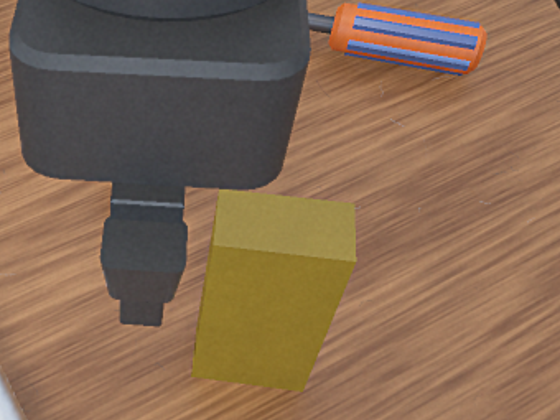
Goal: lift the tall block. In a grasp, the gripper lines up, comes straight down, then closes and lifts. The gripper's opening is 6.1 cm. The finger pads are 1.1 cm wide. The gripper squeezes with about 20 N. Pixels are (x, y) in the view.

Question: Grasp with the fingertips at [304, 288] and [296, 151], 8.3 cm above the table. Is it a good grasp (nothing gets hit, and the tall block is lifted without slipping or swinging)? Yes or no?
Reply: Yes
